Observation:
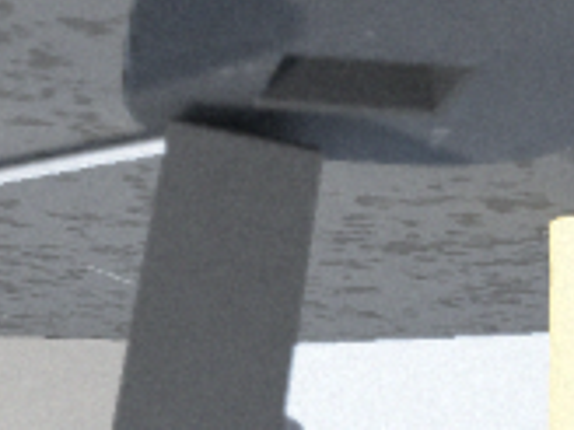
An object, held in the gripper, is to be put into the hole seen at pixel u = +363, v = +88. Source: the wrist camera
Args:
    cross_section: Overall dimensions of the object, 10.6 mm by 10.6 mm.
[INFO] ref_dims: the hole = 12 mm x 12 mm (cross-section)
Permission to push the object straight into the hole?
No. Swing the object's rear end 9° to the right and 6° toward the viewer, pivoting on its leading end. Twist it 3° clockwise, as seen from its rear end. Shift the object 8.1 mm to the right and 9.1 mm toward the viewer. Then push it straight in.

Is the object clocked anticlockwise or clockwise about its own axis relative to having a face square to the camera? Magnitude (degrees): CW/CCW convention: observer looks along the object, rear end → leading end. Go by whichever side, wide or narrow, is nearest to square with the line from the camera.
Clockwise, 2°

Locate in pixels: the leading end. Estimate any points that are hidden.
[242, 140]

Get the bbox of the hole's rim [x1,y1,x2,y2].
[260, 55, 477, 117]

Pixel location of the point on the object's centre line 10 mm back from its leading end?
[217, 293]

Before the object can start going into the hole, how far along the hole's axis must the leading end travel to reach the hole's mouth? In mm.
1.4 mm

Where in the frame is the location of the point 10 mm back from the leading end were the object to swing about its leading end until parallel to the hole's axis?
[240, 294]

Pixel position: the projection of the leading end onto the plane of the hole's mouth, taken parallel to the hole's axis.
[243, 120]
